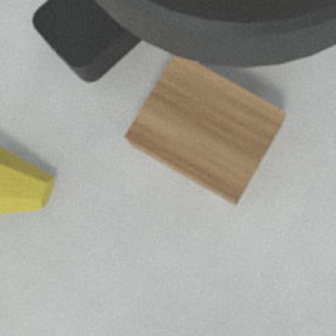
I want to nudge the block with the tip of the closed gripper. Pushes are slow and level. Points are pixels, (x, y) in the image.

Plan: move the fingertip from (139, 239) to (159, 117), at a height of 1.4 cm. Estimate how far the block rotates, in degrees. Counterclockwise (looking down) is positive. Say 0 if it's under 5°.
-43

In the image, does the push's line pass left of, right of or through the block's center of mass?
Left of it

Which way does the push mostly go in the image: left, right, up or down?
up
